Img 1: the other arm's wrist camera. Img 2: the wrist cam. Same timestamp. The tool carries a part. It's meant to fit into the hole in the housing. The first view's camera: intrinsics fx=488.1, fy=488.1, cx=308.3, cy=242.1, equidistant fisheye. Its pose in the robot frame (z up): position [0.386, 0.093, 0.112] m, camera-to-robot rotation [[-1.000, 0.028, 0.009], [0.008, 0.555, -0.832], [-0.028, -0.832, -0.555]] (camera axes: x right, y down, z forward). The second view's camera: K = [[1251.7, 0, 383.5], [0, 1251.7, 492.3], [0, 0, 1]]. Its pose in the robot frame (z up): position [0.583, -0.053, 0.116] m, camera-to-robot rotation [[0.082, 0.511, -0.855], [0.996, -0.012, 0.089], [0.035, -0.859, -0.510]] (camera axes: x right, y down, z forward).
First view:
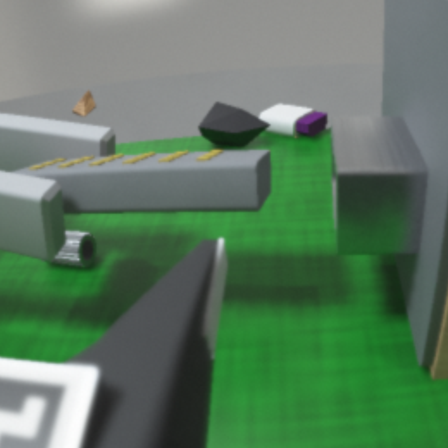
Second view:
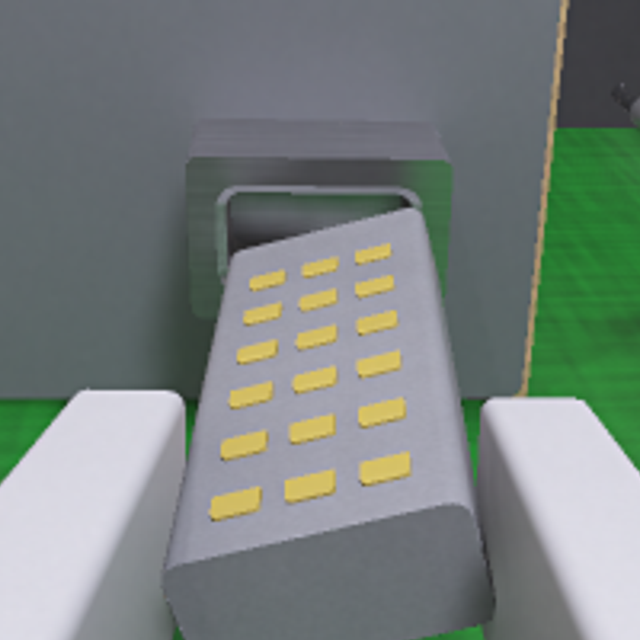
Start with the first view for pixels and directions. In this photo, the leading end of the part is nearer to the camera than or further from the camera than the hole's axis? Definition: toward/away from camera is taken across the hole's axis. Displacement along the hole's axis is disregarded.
Nearer
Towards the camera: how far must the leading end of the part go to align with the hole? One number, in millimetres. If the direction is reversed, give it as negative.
-2.8
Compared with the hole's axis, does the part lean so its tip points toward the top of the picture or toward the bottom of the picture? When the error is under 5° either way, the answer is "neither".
neither
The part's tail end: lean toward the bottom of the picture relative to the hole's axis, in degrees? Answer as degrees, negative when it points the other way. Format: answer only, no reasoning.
-1.0
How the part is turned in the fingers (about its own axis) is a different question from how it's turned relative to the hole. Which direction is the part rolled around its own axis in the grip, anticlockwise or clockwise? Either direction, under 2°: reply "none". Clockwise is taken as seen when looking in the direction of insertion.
Anticlockwise
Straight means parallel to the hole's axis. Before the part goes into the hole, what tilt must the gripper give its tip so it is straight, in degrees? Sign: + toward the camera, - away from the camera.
-2.2°
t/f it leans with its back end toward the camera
false
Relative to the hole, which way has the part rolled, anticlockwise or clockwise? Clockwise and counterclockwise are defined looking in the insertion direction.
Anticlockwise
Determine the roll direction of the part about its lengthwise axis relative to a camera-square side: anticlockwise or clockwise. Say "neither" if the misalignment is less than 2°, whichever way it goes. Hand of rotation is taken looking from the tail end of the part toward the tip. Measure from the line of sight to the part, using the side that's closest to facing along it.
Clockwise
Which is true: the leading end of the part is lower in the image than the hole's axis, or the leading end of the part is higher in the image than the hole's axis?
Higher
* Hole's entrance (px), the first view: x=333, y=180
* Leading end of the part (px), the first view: x=264, y=178
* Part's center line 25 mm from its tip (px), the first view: x=187, y=179
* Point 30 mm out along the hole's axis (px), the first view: x=239, y=183
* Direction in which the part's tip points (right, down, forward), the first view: [1.00, 0.00, -0.06]
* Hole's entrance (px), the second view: x=319, y=241
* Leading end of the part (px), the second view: x=335, y=274
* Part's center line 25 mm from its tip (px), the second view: x=334, y=340
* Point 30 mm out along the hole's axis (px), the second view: x=324, y=309
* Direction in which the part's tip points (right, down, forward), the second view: [-0.03, -0.51, 0.86]
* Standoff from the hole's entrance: 21.4 mm
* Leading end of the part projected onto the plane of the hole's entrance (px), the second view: x=331, y=228
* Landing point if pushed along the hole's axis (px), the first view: x=334, y=176
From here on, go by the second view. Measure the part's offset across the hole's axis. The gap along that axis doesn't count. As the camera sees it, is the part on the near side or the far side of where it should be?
the near side
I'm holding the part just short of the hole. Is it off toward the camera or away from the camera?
It's off toward the camera.
